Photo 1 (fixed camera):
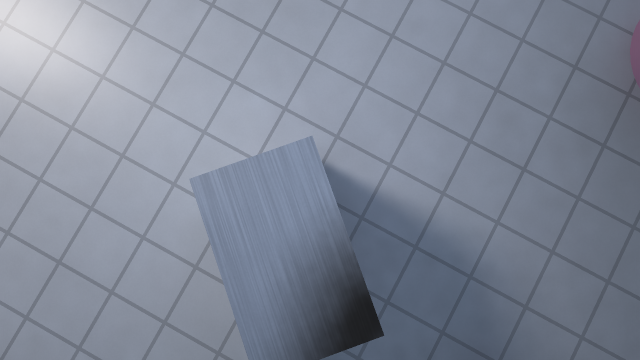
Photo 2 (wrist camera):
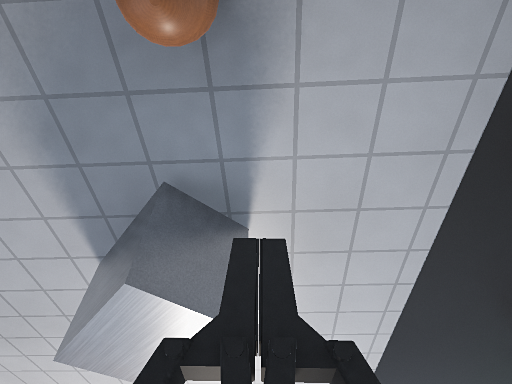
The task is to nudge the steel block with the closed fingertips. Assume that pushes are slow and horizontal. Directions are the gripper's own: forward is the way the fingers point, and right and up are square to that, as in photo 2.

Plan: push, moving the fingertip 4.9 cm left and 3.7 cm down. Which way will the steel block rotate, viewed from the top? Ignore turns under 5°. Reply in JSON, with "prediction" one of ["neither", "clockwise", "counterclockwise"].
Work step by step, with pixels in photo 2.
The push goes from (259, 247) to (144, 301).
In photo 2, it goes mostly left.
The center of mass is at (157, 290). Projected to the push's height, it's at (143, 338).
The push's line passes above the center of mass.
Pushing left, above the center of mass, turns it counterclockwise.
Answer: {"prediction": "counterclockwise"}

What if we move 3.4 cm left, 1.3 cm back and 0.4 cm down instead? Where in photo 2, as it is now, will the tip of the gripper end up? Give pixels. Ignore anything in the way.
(155, 285)

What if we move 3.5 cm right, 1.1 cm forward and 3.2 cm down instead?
(337, 276)
